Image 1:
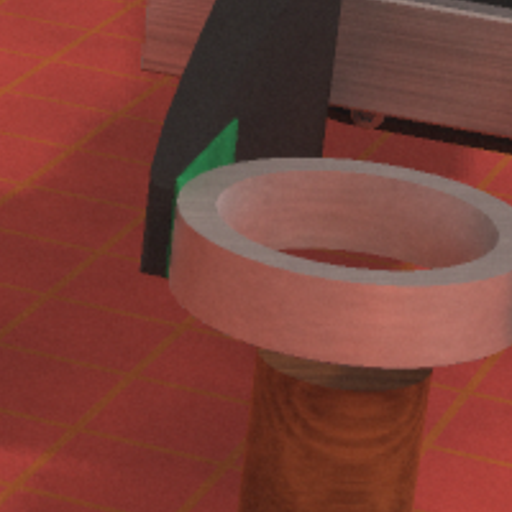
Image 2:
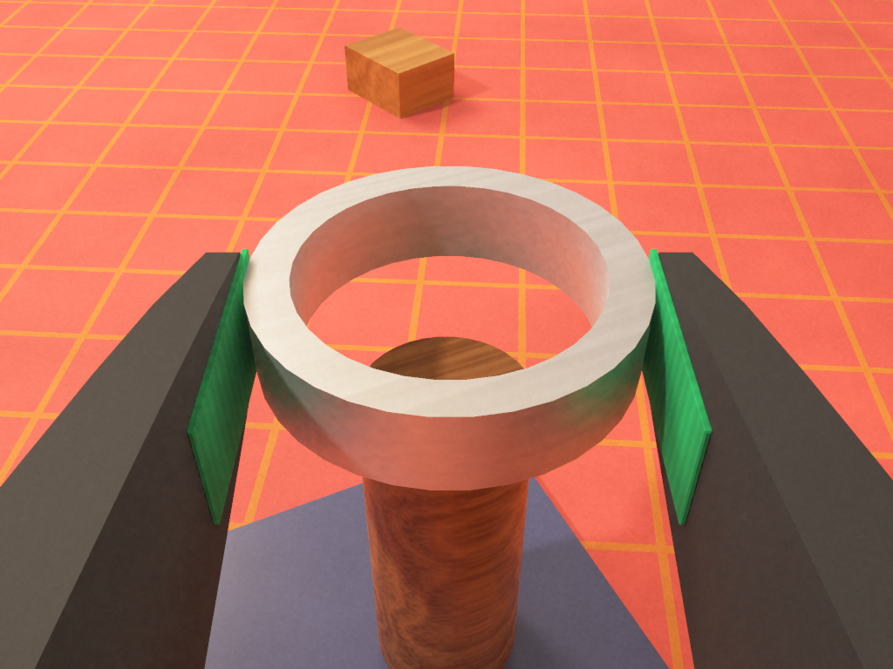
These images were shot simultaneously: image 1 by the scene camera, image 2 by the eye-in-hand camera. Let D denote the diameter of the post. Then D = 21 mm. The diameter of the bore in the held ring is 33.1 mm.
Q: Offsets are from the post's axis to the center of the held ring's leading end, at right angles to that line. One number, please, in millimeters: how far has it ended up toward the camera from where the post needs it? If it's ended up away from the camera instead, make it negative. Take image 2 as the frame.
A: -0.8 mm
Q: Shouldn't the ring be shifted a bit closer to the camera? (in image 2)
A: Yes
